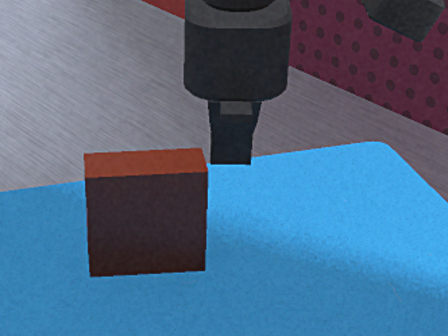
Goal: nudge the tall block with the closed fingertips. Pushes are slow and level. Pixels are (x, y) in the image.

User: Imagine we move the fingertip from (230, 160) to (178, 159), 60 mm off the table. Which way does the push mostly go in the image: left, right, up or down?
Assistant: left

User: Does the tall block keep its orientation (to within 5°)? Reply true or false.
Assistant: false
